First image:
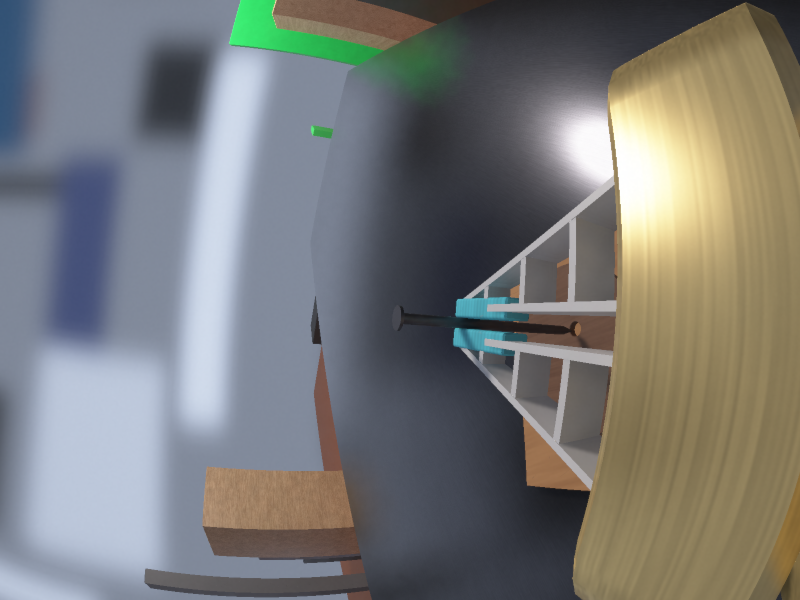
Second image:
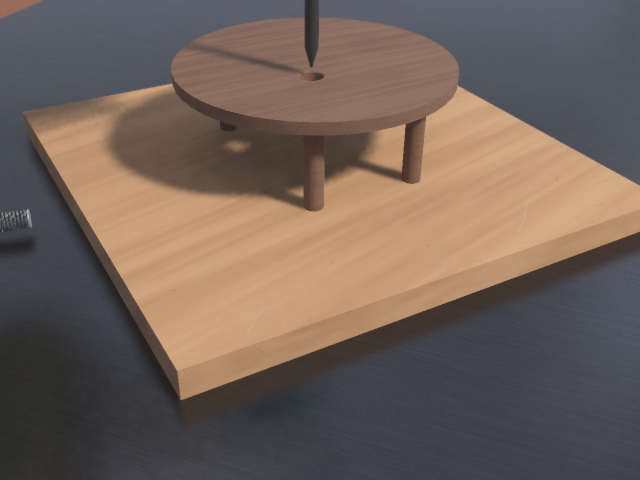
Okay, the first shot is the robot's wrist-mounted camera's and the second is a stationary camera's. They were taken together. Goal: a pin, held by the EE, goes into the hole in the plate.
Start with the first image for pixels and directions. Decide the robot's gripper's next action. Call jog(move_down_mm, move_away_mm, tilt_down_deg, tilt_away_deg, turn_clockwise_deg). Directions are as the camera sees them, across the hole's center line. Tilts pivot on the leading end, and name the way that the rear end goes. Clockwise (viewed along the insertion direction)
jog(-0.8, -0.2, 0, 0, 0)
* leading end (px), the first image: (571, 330)
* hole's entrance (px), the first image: (575, 329)
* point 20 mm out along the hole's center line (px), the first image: (540, 326)
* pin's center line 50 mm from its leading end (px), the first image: (469, 323)
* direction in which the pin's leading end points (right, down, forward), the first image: [0.93, 0.09, 0.36]
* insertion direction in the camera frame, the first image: [0.93, 0.09, 0.35]
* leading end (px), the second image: (311, 67)
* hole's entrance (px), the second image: (311, 75)
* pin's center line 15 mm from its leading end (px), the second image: (311, 7)
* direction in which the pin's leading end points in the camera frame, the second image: [-0.01, 0.84, 0.55]
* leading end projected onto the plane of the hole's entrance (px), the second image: (311, 74)
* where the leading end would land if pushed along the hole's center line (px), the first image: (574, 331)
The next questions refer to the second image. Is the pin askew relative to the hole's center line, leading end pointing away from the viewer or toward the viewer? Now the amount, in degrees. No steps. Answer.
0°
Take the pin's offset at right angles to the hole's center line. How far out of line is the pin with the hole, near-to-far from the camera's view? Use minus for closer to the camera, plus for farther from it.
+0.8 mm
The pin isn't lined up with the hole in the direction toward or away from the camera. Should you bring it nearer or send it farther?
Nearer
